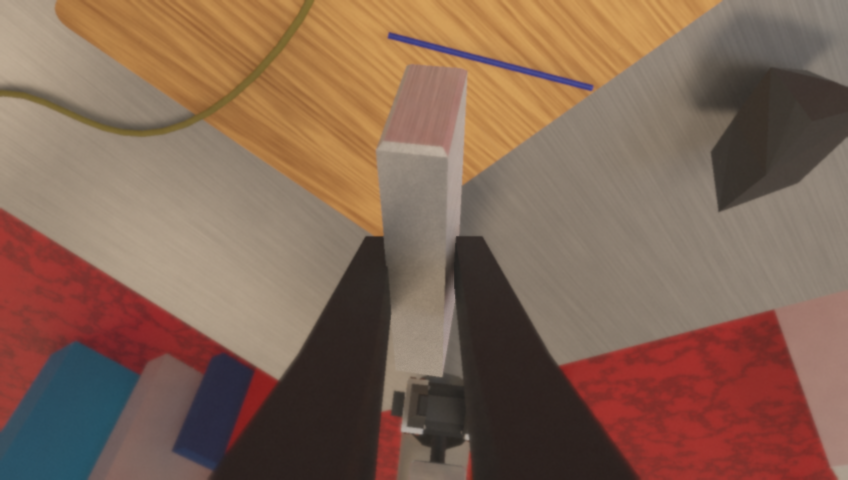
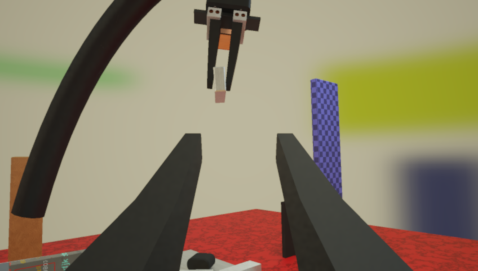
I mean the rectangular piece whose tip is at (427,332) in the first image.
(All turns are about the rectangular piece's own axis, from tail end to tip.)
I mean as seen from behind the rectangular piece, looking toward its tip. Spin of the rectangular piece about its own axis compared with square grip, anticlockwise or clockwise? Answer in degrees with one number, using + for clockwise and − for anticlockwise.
10

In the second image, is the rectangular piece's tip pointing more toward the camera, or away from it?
toward
